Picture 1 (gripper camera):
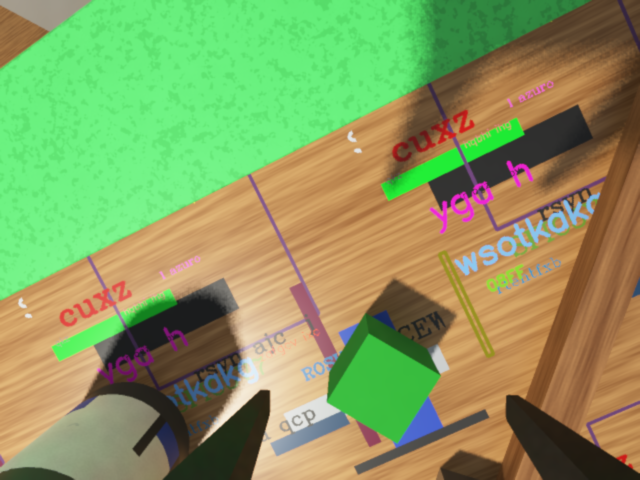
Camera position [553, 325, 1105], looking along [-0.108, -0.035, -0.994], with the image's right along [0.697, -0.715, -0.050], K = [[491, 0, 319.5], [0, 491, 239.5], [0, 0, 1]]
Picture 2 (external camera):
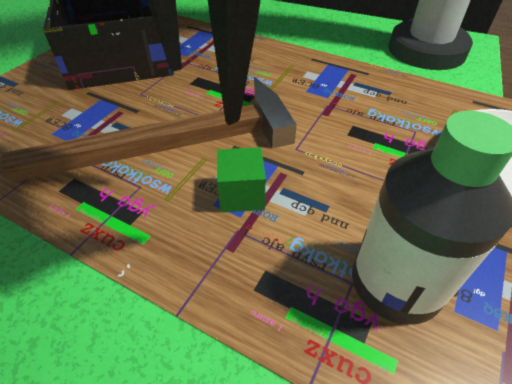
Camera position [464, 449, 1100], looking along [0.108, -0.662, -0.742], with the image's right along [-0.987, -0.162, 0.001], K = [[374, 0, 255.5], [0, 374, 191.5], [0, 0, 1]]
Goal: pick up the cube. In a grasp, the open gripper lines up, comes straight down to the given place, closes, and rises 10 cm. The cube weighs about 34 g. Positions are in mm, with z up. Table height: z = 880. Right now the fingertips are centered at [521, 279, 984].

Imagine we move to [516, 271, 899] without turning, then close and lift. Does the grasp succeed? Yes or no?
No

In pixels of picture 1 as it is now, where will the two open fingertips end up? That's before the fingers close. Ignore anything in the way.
[305, 338] and [445, 340]

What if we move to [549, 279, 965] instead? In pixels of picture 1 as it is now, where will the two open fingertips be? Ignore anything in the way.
[344, 309] and [555, 312]

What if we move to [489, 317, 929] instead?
[161, 325] and [321, 328]

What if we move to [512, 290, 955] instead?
[239, 359] and [430, 362]

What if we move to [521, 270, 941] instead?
[308, 366] and [484, 369]

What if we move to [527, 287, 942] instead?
[285, 322] and [463, 324]

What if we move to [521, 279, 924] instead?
[294, 333] and [454, 336]
